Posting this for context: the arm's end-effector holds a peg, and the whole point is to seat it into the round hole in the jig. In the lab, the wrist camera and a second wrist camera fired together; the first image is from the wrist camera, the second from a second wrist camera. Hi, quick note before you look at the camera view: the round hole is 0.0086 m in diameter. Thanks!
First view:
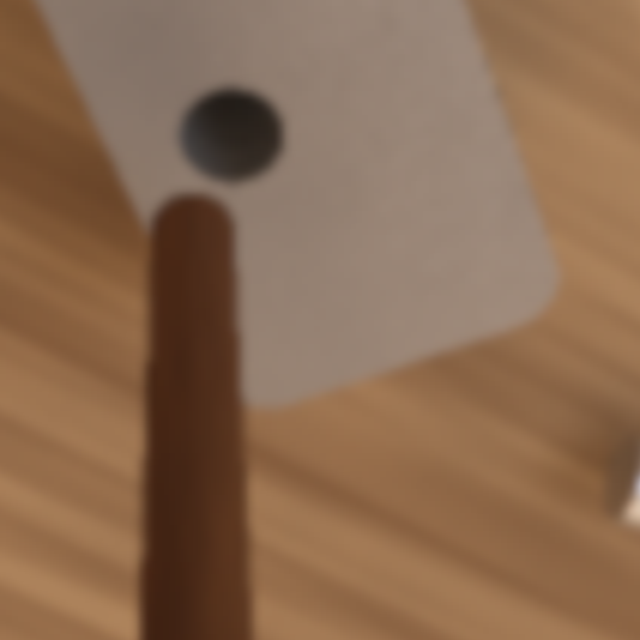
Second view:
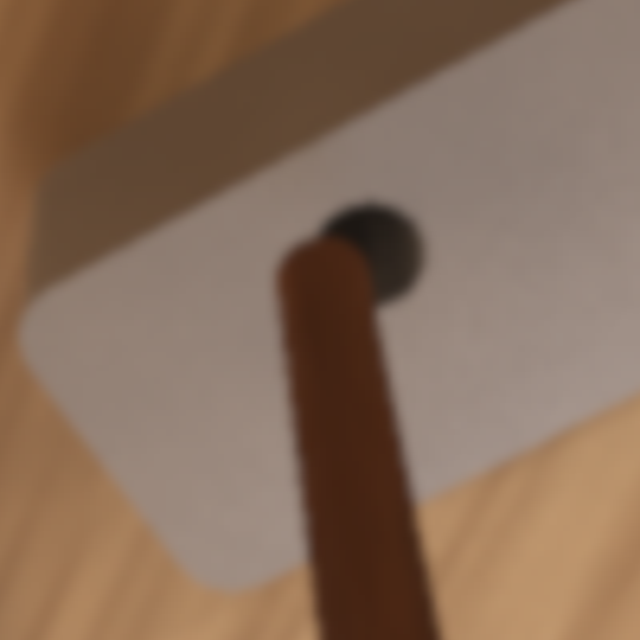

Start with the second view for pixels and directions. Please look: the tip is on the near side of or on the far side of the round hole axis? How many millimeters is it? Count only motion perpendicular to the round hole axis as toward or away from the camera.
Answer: 3.3 mm to the near side

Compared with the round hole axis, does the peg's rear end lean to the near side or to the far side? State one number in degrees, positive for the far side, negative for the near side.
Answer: 0.0
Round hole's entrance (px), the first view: [231, 136]
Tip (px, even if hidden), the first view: [192, 223]
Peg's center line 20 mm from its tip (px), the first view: [193, 362]
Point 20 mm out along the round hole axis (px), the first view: [237, 258]
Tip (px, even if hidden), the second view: [321, 274]
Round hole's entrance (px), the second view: [368, 256]
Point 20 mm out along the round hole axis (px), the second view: [395, 390]
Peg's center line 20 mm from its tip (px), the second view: [344, 418]
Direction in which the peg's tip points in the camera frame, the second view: [-0.12, -0.59, 0.80]
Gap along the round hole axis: 8.1 mm
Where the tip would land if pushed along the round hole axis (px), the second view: [313, 224]
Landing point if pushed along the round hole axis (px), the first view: [192, 176]

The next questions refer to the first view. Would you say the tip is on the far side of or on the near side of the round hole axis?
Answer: Far side

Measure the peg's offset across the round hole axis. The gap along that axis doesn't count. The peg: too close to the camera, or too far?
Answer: Too far

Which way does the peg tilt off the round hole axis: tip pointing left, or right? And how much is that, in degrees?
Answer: 0.0 deg
